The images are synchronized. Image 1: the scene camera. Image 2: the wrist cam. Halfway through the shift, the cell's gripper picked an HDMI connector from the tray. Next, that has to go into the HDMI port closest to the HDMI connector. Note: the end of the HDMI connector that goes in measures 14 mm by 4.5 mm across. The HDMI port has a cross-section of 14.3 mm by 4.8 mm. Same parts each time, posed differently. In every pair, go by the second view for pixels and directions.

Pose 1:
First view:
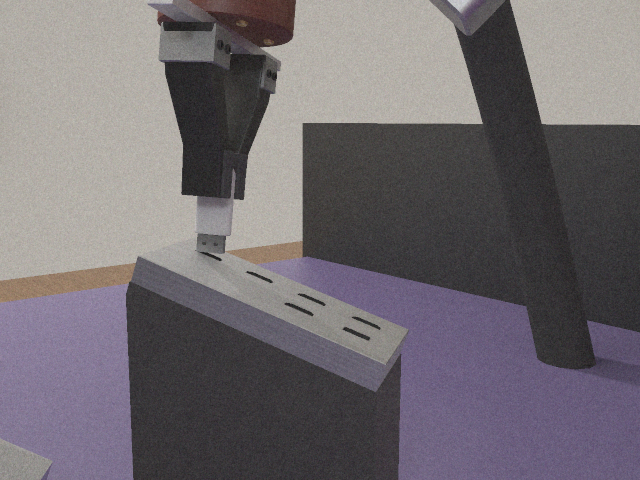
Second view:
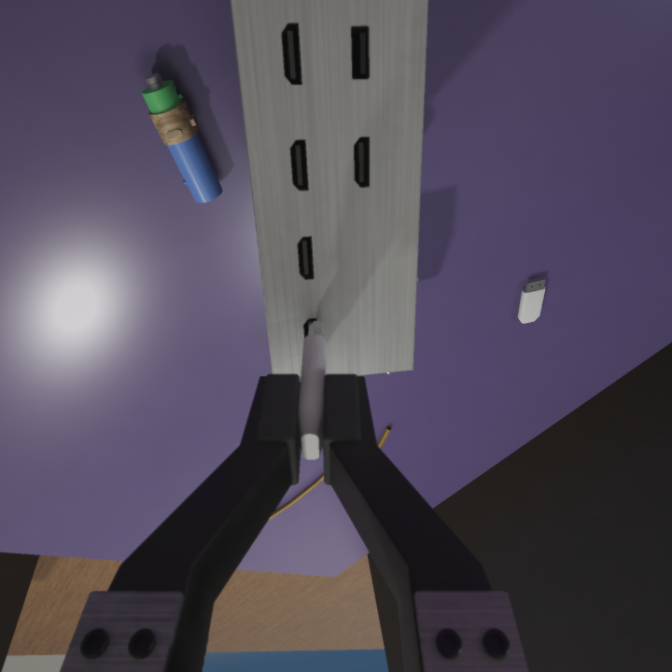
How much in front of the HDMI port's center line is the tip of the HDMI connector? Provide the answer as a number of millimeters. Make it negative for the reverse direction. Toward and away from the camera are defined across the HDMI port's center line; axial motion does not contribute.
1
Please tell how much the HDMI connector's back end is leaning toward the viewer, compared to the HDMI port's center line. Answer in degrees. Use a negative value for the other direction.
-15
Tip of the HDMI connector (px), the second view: (316, 336)
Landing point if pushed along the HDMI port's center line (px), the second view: (315, 333)

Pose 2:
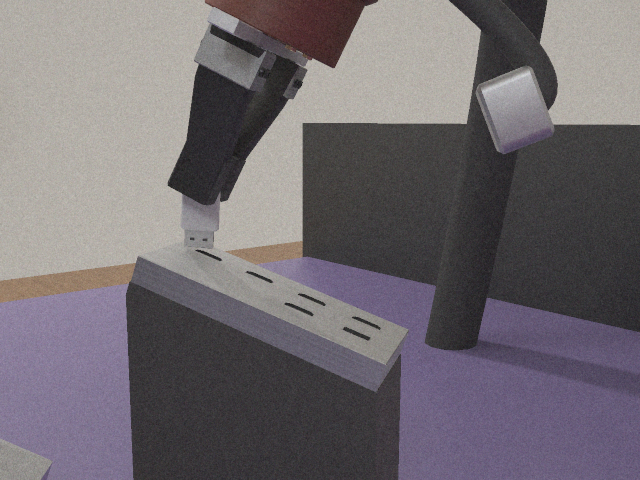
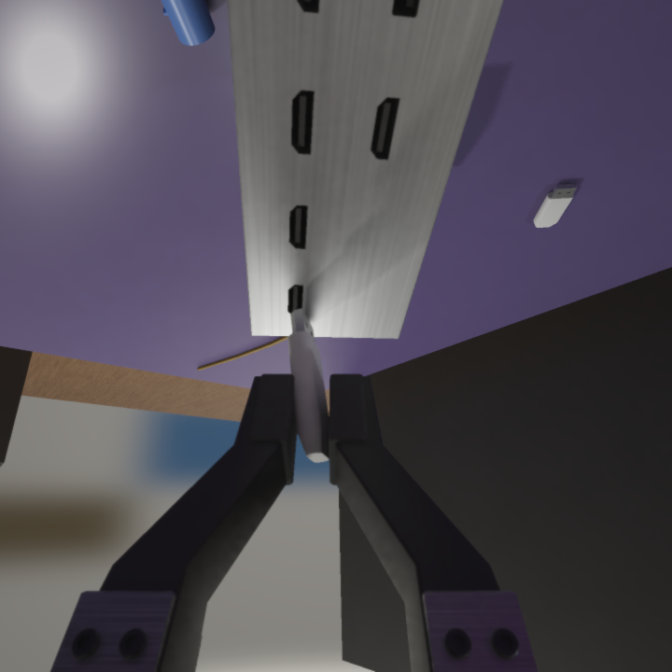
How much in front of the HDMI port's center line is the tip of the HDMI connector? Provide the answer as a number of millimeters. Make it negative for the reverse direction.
-6
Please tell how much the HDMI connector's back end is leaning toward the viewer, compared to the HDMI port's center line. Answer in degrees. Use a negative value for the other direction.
-12
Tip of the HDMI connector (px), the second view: (301, 319)
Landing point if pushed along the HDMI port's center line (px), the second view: (301, 313)

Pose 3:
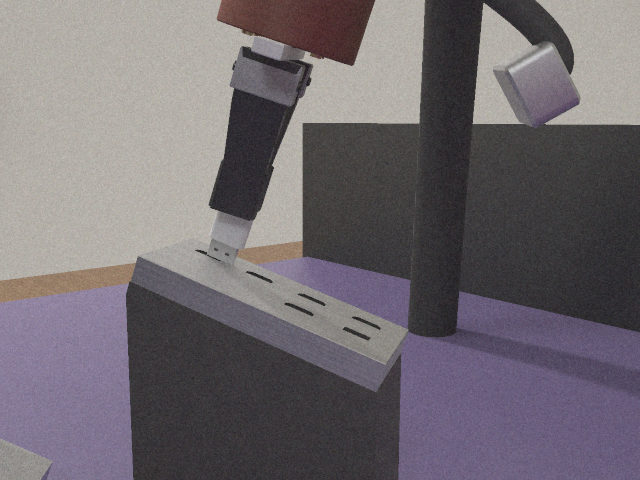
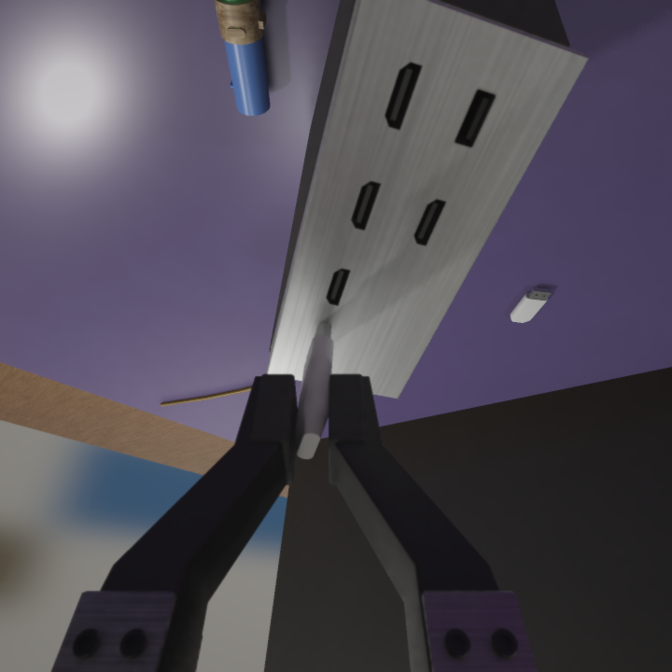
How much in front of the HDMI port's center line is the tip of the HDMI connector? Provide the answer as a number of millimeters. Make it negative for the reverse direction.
6
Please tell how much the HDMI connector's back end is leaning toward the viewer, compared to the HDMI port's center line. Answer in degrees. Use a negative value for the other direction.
1
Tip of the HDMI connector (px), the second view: (320, 337)
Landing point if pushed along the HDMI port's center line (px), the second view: (320, 336)
